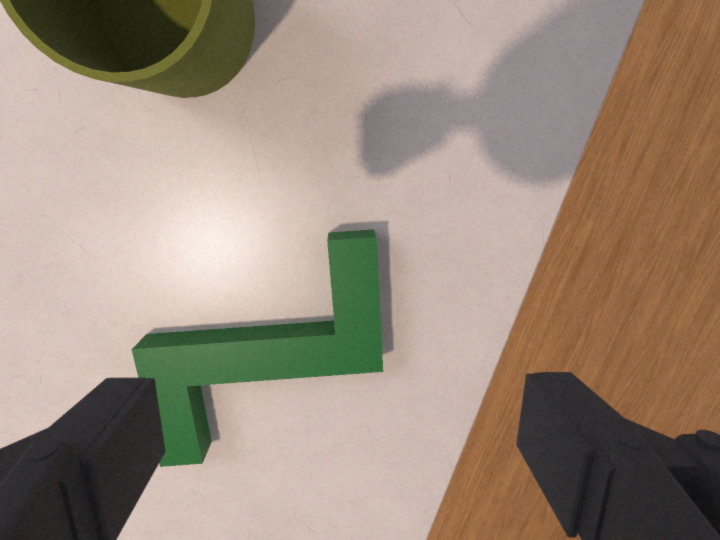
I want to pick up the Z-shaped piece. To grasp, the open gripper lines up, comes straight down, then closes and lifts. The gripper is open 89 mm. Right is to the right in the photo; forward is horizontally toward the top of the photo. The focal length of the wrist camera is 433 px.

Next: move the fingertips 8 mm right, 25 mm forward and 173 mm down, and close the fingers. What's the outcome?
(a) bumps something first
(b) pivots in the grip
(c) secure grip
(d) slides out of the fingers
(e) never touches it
e

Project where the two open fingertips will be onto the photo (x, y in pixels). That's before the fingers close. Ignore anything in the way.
[282, 203] and [427, 204]

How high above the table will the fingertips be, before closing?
7 mm

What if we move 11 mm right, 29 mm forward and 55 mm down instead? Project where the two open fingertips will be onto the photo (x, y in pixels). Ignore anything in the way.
[244, 245] and [498, 245]

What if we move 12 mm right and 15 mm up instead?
[190, 460] and [601, 451]
